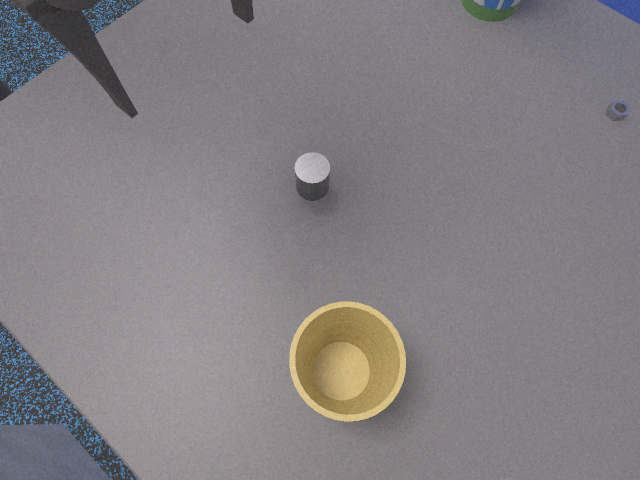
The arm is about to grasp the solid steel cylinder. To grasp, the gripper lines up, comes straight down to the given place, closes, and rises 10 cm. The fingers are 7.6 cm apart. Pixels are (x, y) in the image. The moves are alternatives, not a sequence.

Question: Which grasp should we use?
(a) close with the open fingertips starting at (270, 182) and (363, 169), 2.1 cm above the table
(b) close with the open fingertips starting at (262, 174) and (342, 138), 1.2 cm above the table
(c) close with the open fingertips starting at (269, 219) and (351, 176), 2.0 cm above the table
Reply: (a)
